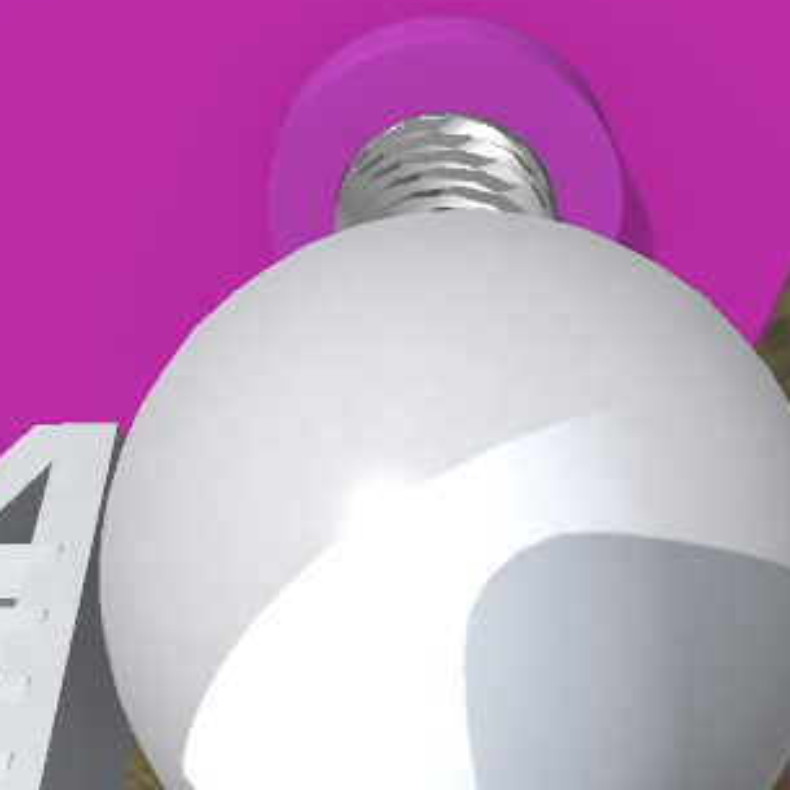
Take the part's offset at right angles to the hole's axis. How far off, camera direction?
0.9 mm too close to the camera.
